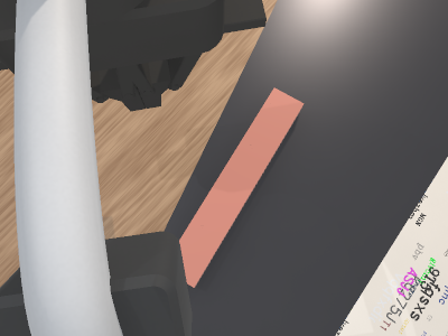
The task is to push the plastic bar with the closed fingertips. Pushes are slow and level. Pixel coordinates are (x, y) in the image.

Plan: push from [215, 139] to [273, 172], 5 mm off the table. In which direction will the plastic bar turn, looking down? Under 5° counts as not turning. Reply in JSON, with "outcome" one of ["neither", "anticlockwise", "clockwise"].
{"outcome": "clockwise"}

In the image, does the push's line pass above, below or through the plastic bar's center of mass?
Above it

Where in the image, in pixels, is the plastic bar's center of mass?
[235, 184]

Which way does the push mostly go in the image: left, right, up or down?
right
